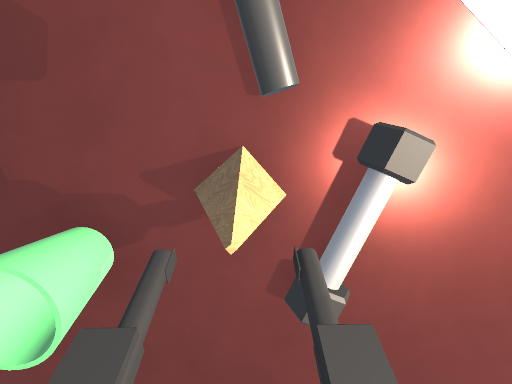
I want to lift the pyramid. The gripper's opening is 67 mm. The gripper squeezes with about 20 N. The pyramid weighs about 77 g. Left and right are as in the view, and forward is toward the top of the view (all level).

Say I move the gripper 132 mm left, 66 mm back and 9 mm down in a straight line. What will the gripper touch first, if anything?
The cup
